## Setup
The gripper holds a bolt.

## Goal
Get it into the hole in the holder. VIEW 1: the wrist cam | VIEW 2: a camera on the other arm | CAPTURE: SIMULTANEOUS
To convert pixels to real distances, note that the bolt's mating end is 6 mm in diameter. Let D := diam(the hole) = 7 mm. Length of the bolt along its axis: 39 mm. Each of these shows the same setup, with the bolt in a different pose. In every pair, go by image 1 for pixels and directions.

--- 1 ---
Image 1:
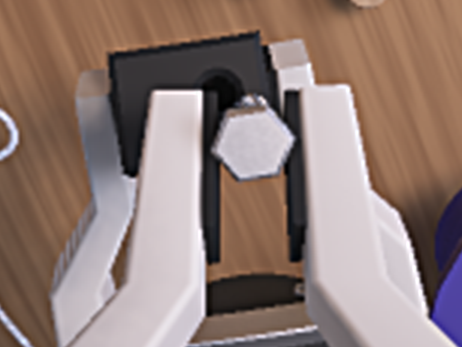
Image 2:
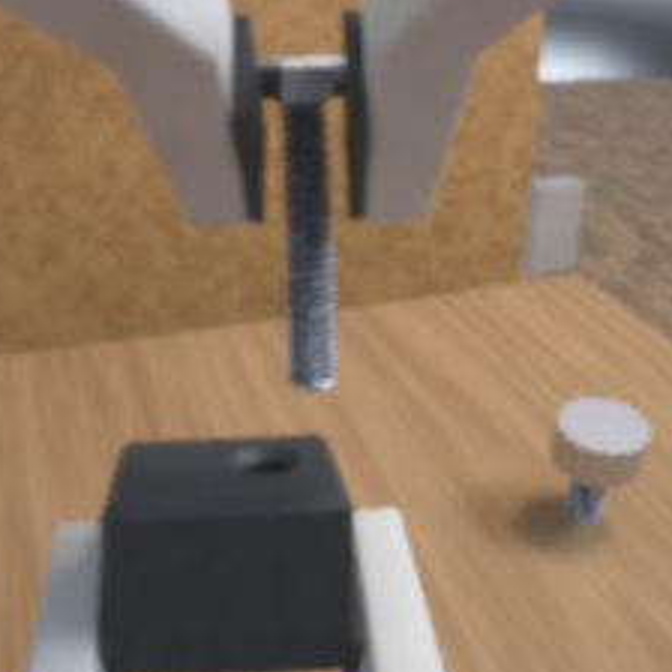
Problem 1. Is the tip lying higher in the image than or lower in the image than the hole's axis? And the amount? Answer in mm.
lower, 3.7 mm

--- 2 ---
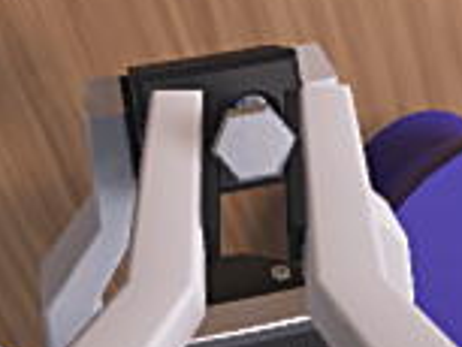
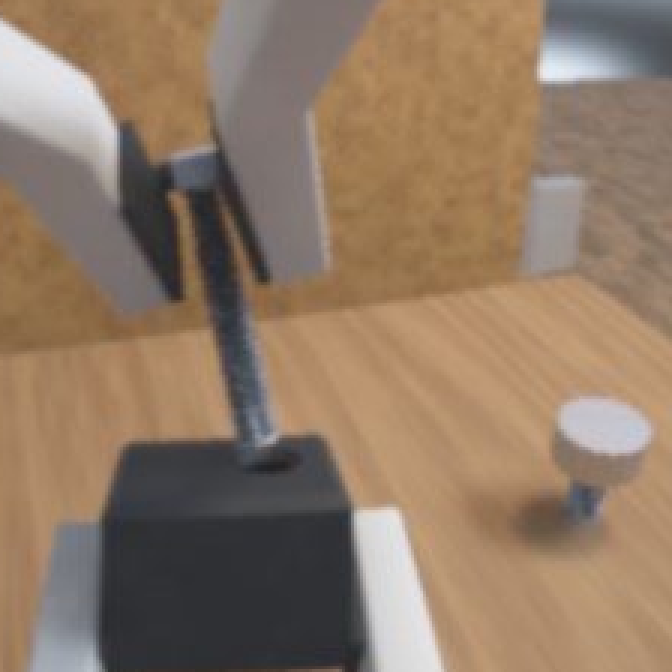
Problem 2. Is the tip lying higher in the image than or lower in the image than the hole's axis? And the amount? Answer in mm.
higher, 1.4 mm

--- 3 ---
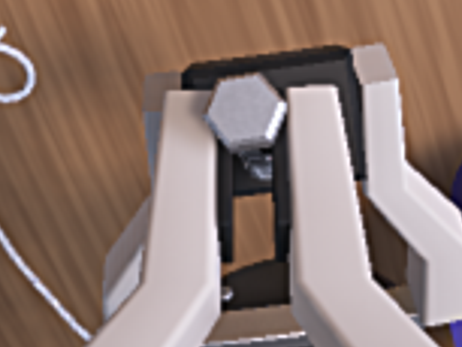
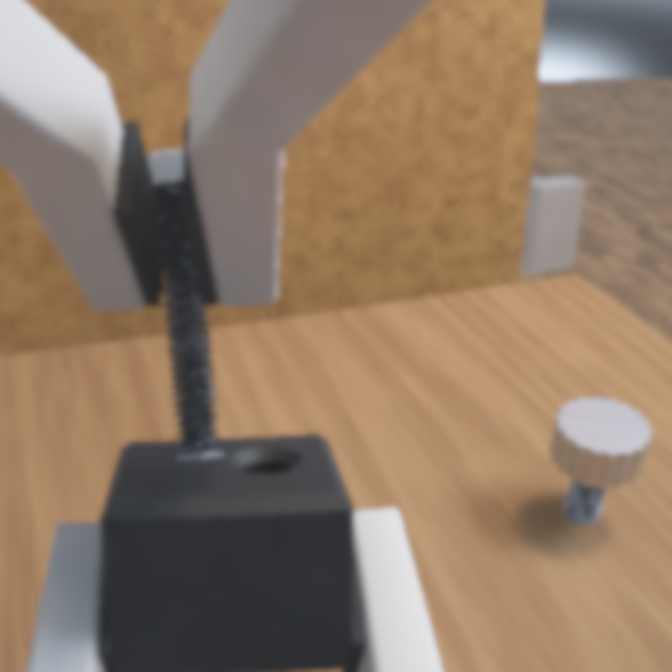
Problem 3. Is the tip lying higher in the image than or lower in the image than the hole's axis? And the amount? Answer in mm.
lower, 7.6 mm

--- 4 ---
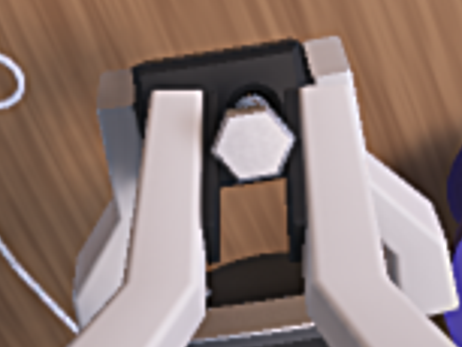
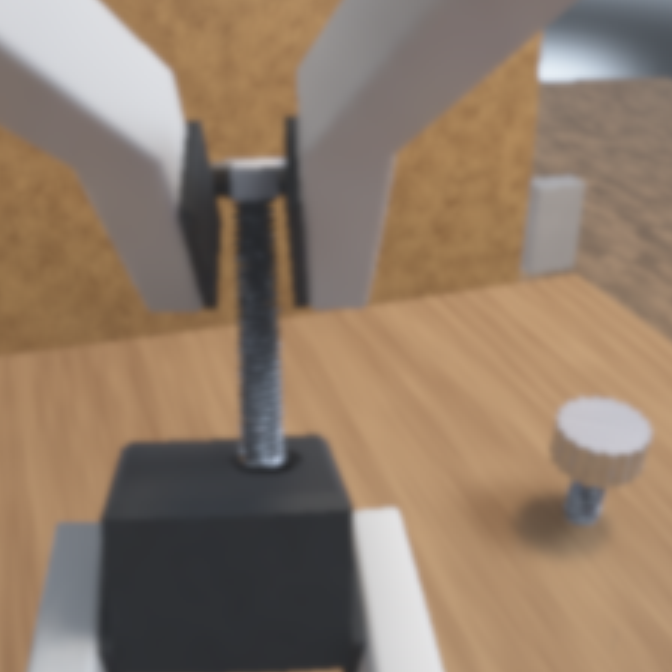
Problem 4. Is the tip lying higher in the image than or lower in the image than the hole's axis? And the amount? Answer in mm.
lower, 0.1 mm
